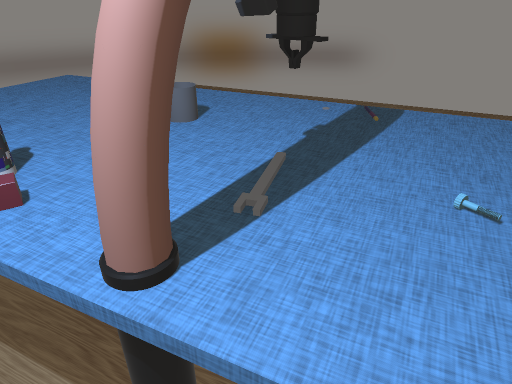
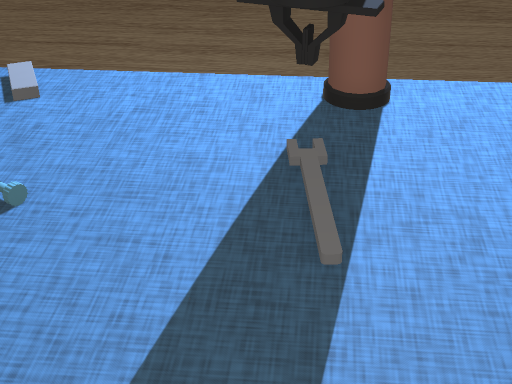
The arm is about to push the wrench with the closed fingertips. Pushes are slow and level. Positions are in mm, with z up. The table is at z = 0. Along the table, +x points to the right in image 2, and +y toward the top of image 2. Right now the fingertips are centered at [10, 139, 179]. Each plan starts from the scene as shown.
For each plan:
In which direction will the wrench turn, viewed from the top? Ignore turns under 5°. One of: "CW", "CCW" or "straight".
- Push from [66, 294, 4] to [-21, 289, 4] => CCW
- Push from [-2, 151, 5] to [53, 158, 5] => CCW
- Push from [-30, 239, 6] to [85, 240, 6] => CW
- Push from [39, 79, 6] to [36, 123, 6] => straight
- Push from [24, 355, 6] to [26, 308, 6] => straight
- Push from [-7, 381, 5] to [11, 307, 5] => straight
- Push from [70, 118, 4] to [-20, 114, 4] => CW
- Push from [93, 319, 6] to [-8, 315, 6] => CCW
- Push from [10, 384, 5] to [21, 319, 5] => straight
